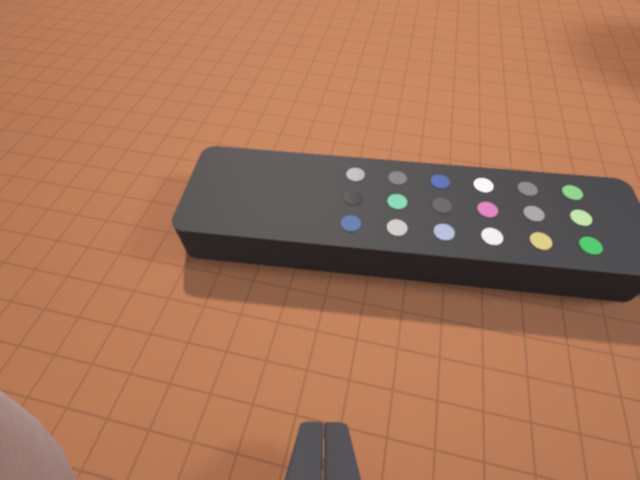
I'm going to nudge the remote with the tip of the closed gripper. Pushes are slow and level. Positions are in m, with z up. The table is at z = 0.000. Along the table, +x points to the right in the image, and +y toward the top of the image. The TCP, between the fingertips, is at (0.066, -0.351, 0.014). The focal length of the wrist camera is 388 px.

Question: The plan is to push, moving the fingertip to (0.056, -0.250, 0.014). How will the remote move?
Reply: It slides, and turns clockwise by about 25° (seen from above).
